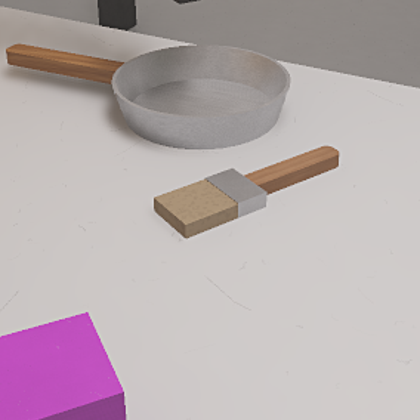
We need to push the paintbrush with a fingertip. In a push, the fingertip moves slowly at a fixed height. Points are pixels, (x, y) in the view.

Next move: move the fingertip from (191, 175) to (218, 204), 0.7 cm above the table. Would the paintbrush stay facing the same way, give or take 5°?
No
